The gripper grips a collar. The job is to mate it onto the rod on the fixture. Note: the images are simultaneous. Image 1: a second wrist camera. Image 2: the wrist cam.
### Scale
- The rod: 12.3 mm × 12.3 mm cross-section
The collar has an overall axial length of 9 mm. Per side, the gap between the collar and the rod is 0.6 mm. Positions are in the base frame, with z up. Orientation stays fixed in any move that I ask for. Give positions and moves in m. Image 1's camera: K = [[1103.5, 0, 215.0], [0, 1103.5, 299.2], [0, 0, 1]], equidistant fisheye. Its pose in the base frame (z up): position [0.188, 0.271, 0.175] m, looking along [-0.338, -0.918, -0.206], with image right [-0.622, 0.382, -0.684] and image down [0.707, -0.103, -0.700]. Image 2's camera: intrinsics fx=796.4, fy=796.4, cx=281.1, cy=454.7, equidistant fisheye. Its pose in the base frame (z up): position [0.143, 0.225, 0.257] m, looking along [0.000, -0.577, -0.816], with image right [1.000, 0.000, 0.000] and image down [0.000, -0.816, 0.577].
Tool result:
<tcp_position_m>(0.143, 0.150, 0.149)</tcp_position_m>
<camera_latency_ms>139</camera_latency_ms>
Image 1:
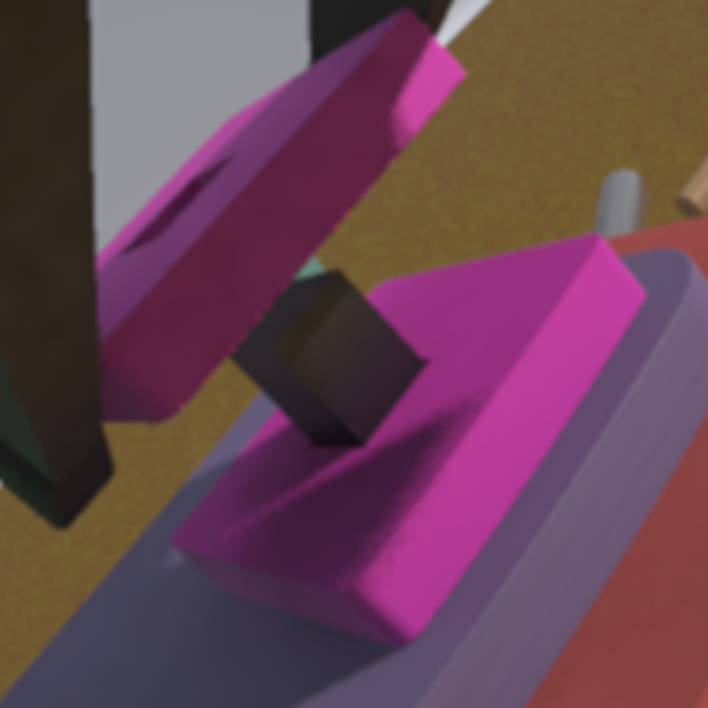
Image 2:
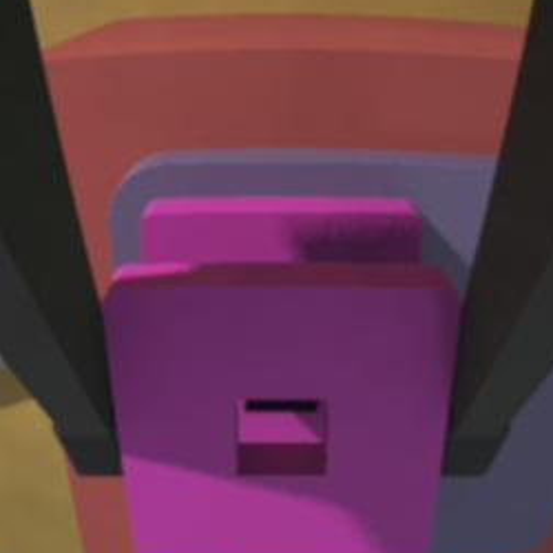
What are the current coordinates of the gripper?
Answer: (0.143, 0.150, 0.149)
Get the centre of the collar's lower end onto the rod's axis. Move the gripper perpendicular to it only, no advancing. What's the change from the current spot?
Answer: (0.000, 0.000, 0.000)
